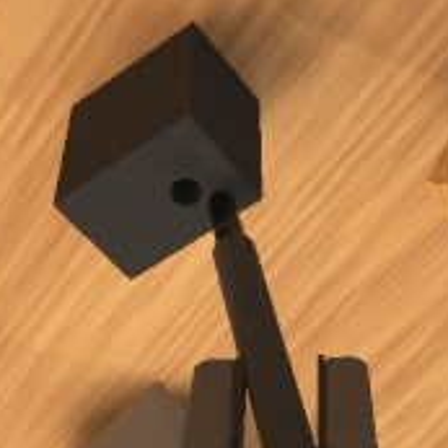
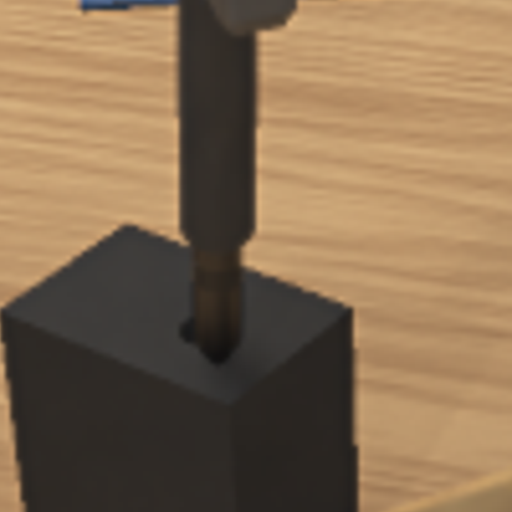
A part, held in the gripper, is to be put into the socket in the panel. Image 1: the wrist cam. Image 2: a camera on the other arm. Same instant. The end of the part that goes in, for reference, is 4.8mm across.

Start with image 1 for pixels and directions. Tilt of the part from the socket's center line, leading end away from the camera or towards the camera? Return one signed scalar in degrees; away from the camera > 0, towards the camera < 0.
1
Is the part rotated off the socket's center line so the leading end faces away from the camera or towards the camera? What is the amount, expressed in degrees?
1° away
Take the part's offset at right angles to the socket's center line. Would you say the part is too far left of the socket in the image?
No
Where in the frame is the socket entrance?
(186,192)
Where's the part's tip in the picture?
(218,195)
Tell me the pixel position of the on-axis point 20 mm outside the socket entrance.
(182,266)
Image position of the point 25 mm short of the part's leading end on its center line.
(243,286)
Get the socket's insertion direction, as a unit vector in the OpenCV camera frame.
[-0.04, -0.68, 0.73]
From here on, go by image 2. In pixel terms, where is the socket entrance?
(206,330)
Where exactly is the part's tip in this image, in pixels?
(217,357)
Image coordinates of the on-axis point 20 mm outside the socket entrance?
(194,147)
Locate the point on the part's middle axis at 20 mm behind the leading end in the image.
(217,192)
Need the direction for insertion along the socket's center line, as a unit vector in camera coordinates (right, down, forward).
[0.02, 0.80, 0.60]
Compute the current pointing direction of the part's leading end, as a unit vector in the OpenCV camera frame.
[-0.04, 0.70, 0.71]
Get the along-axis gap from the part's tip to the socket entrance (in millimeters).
0
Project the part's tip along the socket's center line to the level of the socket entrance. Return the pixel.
(217,360)
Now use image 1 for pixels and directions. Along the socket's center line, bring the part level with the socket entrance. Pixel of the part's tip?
(218,194)
